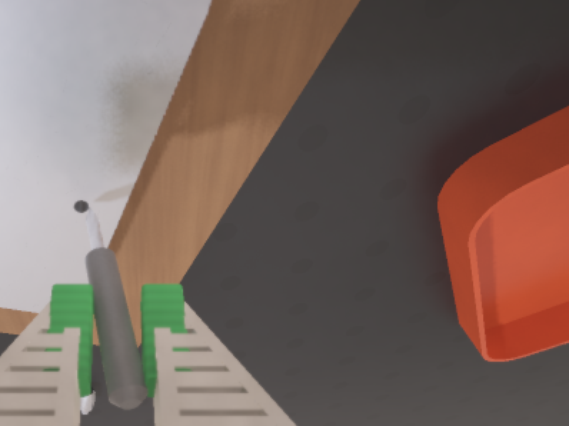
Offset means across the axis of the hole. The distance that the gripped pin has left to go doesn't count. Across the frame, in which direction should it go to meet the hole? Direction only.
left
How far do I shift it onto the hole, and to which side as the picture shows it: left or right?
2.4 mm to the left
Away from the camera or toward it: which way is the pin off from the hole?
toward
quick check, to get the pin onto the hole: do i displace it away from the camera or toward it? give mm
away from the camera, 1.2 mm
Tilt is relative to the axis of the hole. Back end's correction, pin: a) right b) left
b
